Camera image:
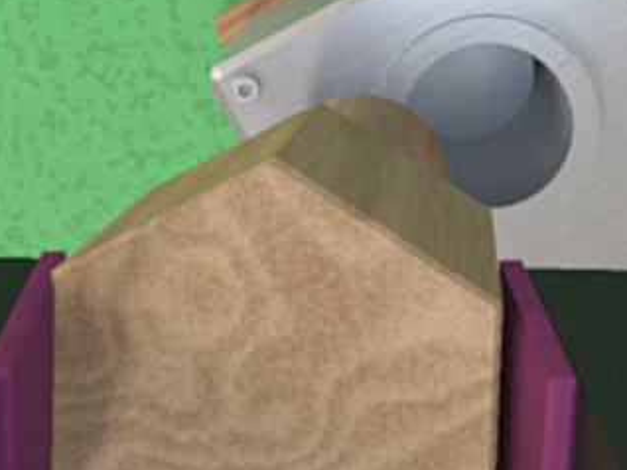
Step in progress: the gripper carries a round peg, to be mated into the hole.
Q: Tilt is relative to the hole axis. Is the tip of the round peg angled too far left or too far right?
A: Too far right
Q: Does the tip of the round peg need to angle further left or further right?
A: Further left
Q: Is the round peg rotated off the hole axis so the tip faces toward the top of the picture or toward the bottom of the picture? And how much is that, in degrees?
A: 4° down
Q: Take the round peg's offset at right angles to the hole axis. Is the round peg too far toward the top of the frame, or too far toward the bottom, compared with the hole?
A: Too far toward the bottom
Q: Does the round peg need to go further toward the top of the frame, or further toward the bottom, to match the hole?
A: Further toward the top
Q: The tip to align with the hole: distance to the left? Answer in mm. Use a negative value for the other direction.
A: -20.0
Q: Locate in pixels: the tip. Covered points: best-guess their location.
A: (363, 174)
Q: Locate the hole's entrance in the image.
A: (487, 126)
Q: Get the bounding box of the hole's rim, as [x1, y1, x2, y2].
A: [402, 43, 573, 208]
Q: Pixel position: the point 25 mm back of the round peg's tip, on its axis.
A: (348, 211)
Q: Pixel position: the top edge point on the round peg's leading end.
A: (364, 104)
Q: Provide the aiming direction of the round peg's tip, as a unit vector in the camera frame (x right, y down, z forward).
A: [0.14, -0.06, 0.99]
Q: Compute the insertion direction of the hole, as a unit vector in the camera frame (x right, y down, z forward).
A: [0.06, -0.14, 0.99]
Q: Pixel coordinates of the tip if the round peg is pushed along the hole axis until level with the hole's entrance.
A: (363, 163)
